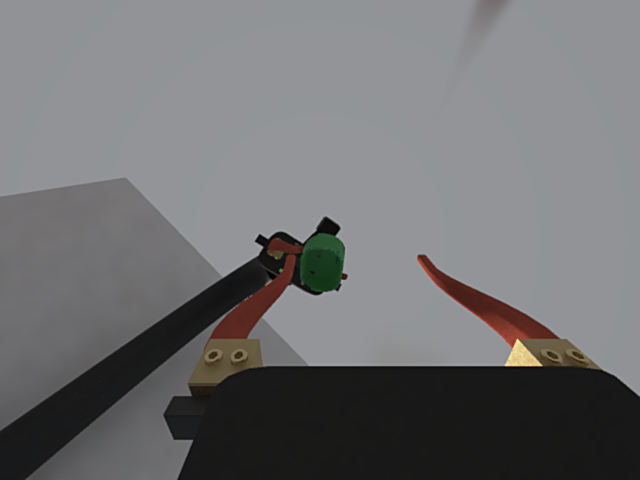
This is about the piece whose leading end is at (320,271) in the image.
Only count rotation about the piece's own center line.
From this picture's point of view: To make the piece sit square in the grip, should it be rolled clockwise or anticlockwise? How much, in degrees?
Clockwise, 30°
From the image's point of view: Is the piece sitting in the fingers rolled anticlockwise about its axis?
Yes
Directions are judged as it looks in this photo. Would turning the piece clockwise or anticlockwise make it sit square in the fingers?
Clockwise
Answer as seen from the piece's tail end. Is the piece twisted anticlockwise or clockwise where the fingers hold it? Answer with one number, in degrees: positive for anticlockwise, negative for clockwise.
-30
